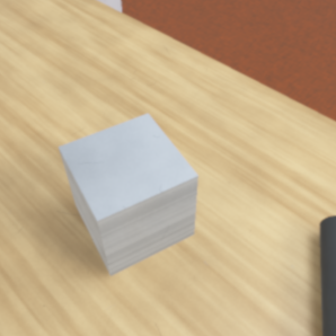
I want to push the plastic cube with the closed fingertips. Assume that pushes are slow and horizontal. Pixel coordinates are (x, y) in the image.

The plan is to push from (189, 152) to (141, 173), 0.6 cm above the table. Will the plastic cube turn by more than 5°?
Yes.
